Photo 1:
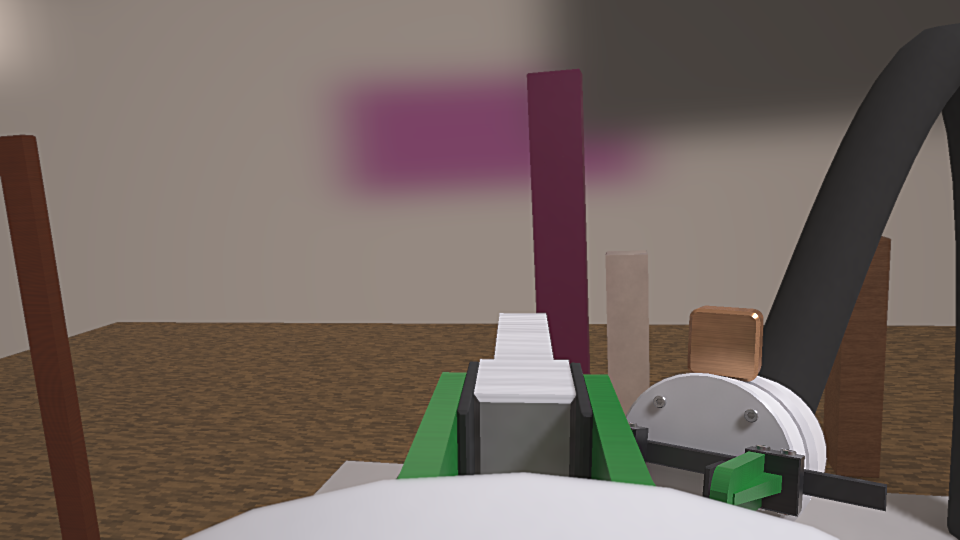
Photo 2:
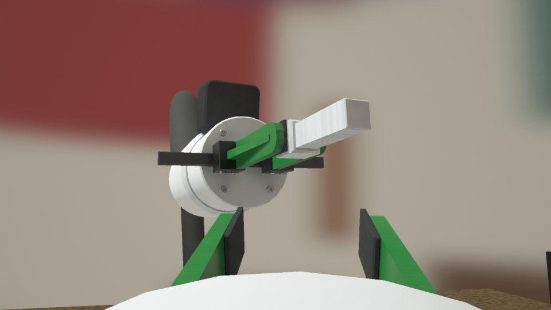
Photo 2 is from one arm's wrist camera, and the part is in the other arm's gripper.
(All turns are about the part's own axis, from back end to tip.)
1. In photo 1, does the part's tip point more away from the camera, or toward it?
away
